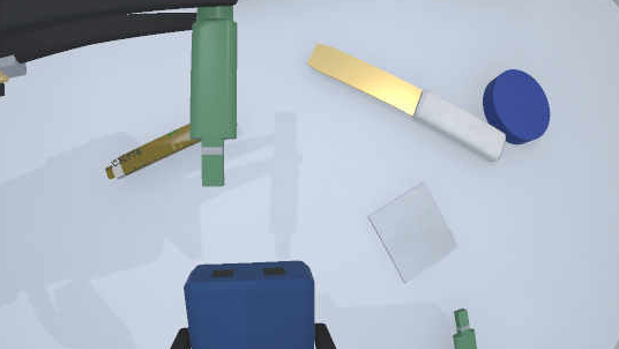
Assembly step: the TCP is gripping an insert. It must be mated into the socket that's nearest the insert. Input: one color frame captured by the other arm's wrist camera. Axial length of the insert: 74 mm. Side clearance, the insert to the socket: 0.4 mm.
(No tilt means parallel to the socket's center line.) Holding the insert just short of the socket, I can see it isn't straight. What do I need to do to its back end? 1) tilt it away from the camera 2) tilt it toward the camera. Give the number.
2

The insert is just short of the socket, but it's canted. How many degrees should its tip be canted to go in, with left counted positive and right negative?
-3°

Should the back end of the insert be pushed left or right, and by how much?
Left, 3°

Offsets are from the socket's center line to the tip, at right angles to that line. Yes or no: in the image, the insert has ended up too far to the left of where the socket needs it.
Yes
